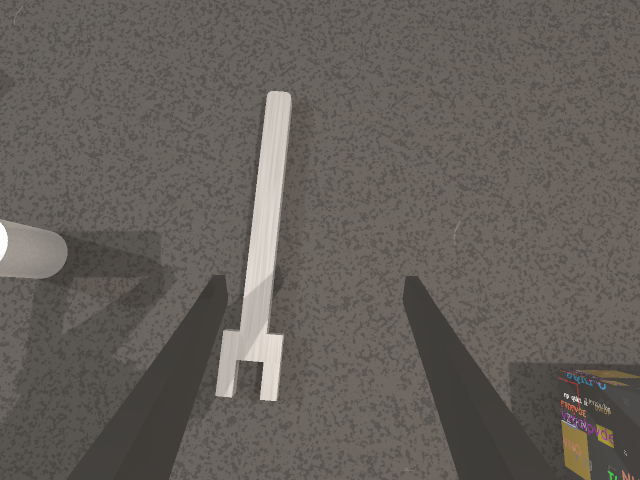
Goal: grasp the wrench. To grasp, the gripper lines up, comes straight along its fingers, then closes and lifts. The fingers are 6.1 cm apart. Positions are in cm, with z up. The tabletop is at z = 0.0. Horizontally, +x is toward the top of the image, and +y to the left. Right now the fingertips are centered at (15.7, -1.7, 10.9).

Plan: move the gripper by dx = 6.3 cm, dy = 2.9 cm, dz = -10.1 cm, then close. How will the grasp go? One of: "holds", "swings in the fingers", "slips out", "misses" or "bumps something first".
holds
